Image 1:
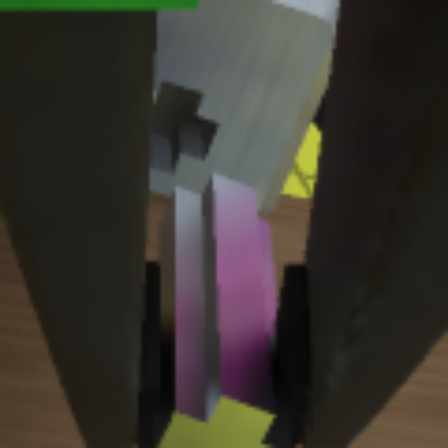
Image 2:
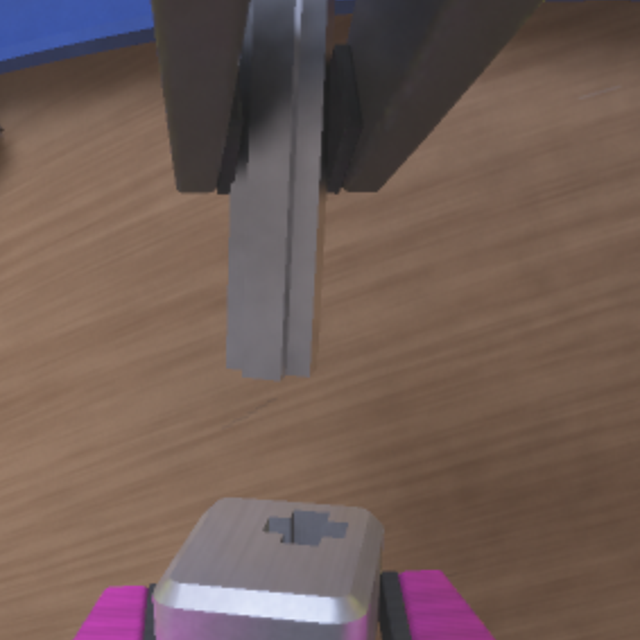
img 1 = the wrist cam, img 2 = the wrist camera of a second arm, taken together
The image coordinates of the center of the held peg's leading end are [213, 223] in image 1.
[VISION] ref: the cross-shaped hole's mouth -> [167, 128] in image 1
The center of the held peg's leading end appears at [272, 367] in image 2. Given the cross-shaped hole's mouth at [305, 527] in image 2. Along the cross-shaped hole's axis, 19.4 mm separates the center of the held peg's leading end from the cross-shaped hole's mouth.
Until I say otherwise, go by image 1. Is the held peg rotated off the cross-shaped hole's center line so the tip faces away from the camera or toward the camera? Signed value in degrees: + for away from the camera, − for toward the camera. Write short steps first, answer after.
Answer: If it were straight, the held peg would be seen about 27° from end-on
It's seen about 25° from end-on
Its tail end leans 27 - 25 = 2° toward the camera, so its tip points away from the camera
=> 2
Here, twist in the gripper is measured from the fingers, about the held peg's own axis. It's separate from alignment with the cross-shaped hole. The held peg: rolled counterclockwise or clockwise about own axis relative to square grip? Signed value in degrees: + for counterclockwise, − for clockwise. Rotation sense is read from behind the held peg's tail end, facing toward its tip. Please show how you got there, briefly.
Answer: Across its tip, its midline runs from [167, 205] to [260, 241]
Square in the fingers, that would run from [163, 222] to [264, 224]
So it's rolled about 22° clockwise
=> -22
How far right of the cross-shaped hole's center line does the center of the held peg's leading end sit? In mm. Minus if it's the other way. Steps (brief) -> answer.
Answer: Tip at [213, 223], cross-shaped hole at [167, 128]
Gap along the axis ≈ 19.4 mm
Pushed straight in, it lands at [205, 140]
Its miss has a component of 36.2 px right
Scale that way ≈ 9.64 px/mm
Offset = 36.2 / 9.64 = 3.8 mm
=> 3.8
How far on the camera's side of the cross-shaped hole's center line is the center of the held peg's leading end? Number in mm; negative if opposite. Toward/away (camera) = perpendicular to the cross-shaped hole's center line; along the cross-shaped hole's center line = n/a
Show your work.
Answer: Image 1: tip at [213, 223], cross-shaped hole at [167, 128]
Image 2: tip at [272, 367], cross-shaped hole at [305, 527]
Let g be the gap along the axis, d the offset away from image 1's camera, and s the offset to the right in image 1
s ≈ 3.8 mm
In image 1 it looks 9.3 mm out along the axis: 0.4 g + 0.92 d - 0.02 s = 9.3
In image 2 it looks 18.0 mm out along the axis: 0.91 g + 0.4 d - 0.11 s = 18.0
Solving: g = 19.5 mm, d = 1.7 mm
=> -1.7
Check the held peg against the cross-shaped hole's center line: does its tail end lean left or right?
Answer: Left
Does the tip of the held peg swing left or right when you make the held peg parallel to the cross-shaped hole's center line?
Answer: Left
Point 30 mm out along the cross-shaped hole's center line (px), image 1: [176, 261]
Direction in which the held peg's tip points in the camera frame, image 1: [0.03, -0.57, 0.82]
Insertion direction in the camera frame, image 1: [0.00, -0.60, 0.80]
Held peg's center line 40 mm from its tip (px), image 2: [285, 9]
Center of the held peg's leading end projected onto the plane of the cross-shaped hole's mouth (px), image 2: [271, 524]
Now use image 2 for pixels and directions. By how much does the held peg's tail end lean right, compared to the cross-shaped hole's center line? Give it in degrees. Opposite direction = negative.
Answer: 2
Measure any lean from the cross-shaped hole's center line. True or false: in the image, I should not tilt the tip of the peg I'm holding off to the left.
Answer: True
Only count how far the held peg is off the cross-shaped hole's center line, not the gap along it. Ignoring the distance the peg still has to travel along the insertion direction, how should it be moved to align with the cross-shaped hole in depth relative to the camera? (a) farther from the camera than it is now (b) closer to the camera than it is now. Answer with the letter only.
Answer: b
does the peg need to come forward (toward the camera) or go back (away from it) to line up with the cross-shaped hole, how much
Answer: forward, 0.8 mm
